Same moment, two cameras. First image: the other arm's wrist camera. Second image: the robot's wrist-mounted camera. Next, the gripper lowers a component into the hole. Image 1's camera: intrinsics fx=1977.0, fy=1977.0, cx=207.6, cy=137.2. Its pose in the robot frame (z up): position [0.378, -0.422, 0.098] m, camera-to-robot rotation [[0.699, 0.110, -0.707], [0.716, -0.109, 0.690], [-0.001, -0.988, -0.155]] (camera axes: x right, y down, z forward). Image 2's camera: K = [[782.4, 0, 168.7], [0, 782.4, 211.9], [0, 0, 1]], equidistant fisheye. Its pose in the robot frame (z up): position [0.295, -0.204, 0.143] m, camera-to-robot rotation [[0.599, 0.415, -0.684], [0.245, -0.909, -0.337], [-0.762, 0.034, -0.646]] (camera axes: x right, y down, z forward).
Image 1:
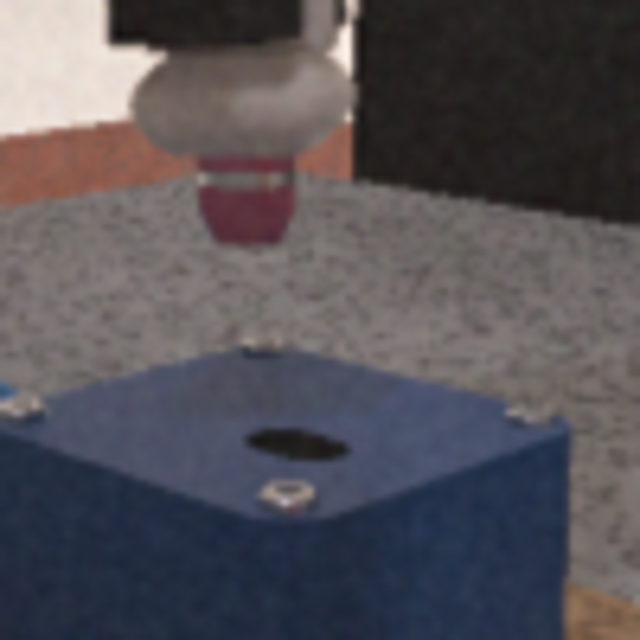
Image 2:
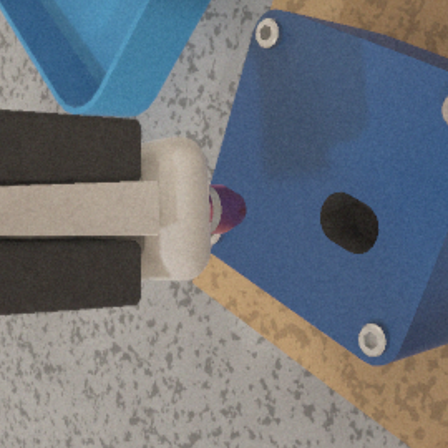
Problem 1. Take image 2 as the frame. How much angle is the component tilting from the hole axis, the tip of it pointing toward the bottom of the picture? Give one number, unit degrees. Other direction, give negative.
1

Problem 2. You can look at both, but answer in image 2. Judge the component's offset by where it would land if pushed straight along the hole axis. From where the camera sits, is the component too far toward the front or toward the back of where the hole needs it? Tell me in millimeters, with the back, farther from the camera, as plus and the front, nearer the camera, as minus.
+7.6 mm

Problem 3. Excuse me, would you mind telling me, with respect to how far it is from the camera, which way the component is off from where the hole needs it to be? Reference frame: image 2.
Too far from the camera

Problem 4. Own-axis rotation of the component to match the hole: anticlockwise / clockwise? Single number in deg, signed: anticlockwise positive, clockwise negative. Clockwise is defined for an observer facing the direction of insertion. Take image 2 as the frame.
-27

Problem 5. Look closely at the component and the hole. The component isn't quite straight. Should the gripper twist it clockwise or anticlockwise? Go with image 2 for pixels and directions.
clockwise

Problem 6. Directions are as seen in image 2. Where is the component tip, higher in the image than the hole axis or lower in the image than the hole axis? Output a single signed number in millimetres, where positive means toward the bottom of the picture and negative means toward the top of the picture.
-3.7

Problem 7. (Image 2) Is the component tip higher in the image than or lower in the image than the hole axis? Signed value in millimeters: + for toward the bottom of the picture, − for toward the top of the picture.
-3.7

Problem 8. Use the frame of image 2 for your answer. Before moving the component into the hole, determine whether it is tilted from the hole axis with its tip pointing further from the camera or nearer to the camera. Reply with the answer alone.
nearer

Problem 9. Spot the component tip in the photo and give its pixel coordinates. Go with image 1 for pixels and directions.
(248, 242)

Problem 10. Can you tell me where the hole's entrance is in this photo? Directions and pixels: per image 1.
(296, 444)

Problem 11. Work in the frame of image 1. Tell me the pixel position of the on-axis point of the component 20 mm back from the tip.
(243, 85)

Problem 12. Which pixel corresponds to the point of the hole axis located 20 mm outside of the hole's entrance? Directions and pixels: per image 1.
(297, 288)

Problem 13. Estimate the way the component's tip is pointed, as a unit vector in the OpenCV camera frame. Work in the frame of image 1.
[0.03, 0.99, 0.12]

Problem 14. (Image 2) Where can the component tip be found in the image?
(229, 209)

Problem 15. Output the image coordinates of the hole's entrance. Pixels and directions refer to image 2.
(348, 222)

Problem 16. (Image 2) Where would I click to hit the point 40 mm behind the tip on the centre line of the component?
(26, 213)

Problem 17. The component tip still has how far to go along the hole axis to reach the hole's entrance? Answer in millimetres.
24.5 mm

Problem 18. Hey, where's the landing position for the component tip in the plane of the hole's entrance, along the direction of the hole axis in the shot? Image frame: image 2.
(316, 205)

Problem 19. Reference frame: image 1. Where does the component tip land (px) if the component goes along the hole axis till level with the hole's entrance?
(247, 430)

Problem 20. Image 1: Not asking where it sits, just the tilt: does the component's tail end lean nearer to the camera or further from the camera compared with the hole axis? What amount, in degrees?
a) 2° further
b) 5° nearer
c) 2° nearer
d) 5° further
a
